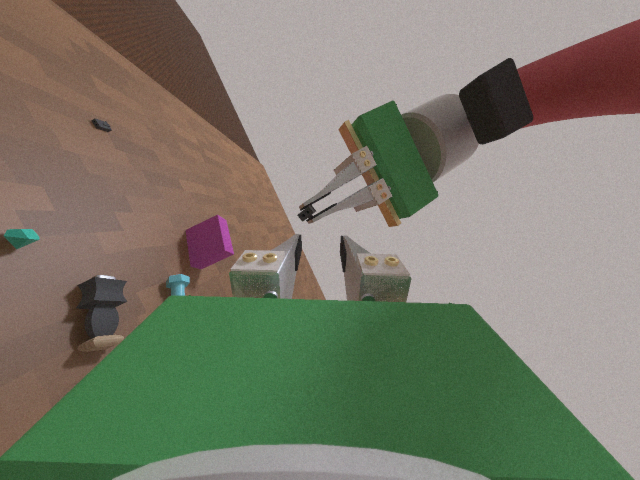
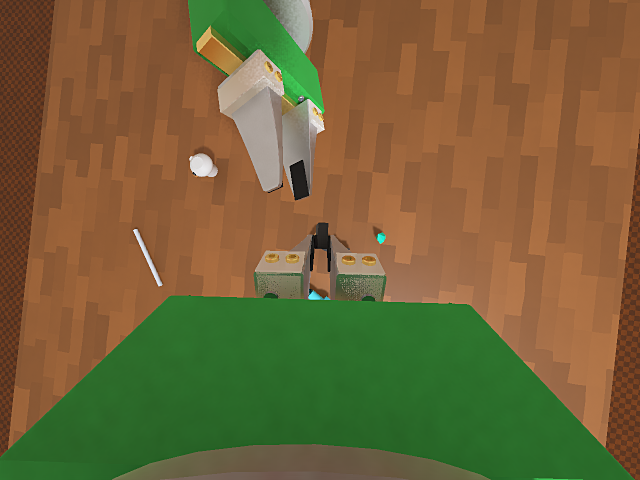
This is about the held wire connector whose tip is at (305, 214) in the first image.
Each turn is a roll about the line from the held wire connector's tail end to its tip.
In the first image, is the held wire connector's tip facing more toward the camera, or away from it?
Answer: Toward

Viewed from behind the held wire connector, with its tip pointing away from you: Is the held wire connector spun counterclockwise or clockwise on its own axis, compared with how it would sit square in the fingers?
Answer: Clockwise

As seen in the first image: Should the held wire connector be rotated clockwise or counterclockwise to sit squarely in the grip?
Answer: Clockwise
